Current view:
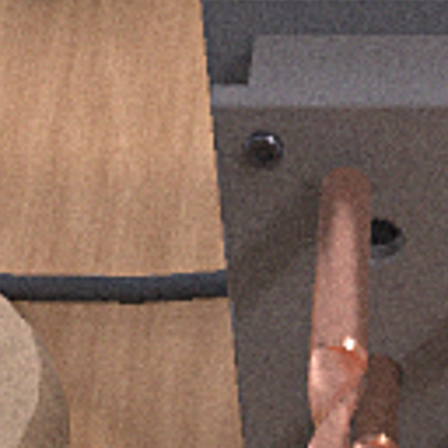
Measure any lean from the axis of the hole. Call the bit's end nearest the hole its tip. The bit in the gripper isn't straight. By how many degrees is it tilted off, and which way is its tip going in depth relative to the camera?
4°, tip away from the camera

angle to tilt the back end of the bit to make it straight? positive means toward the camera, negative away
-4°

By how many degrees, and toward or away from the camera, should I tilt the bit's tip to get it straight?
4 degrees, toward the camera.

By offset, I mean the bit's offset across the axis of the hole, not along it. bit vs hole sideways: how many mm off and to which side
3.7 mm, left

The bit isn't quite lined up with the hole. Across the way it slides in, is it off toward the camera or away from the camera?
toward
